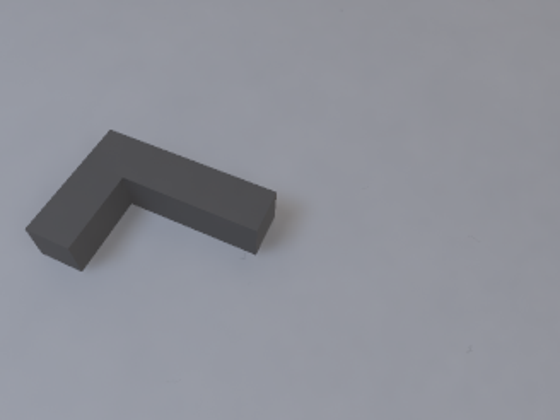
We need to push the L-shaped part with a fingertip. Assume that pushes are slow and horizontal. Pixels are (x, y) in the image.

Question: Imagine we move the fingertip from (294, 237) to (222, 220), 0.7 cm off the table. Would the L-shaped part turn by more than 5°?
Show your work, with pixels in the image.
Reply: In the image, it goes mostly left.
The center of mass is at (151, 197). Projected to the push's height, it's at (152, 203).
The push's line passes through the center of mass.
Pushing left, through the center of mass, slides it with almost no turn.
Answer: No.
